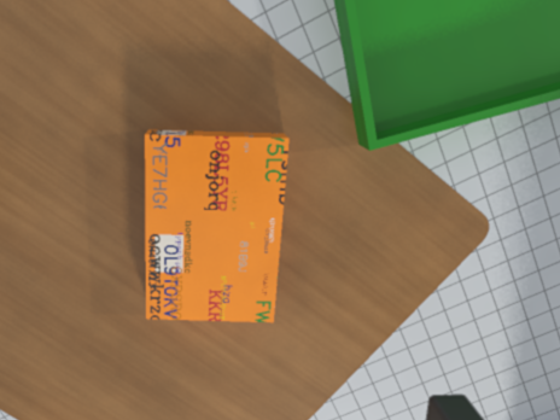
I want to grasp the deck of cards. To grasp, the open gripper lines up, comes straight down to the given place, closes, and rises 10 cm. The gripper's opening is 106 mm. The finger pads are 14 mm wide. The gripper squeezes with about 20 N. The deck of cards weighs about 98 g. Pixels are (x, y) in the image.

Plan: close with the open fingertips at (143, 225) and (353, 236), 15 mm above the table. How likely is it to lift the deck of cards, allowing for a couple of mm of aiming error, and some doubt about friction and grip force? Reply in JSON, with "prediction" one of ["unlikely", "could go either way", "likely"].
{"prediction": "could go either way"}
